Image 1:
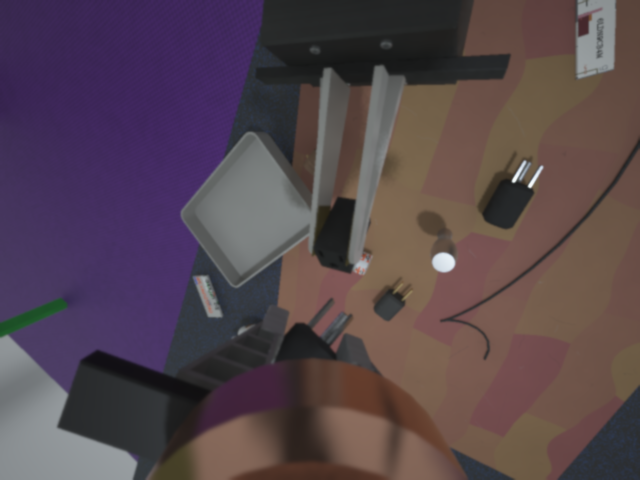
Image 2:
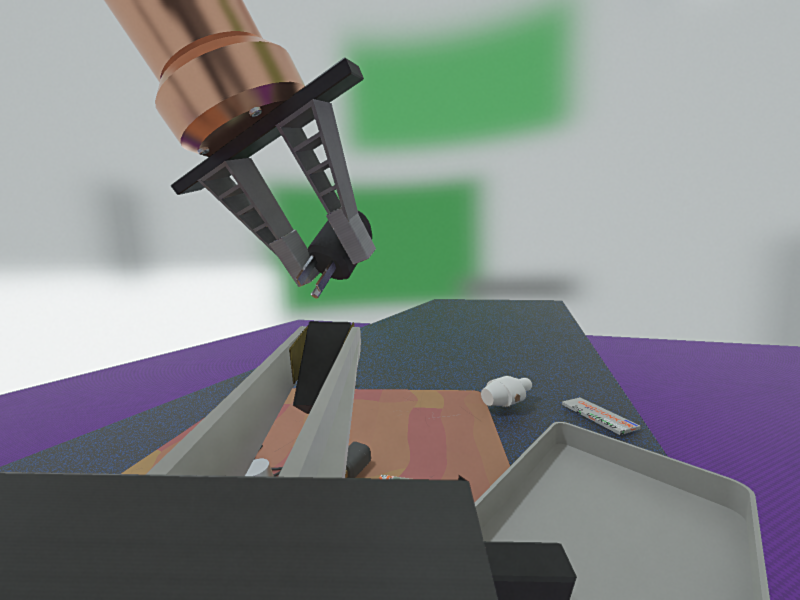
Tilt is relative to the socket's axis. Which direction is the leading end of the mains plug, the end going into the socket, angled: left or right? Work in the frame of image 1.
right

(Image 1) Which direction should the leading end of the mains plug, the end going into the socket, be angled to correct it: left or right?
left

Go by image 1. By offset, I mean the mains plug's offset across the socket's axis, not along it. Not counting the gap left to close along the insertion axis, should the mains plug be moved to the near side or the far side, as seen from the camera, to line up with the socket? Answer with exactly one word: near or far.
far

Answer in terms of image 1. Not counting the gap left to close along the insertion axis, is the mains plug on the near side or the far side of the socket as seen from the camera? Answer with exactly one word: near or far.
near

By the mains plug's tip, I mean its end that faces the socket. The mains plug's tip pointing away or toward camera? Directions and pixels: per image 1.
toward

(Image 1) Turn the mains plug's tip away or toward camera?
away

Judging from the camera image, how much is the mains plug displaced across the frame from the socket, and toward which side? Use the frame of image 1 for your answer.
16 mm toward the right

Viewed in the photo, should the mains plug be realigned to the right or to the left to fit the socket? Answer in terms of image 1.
Left
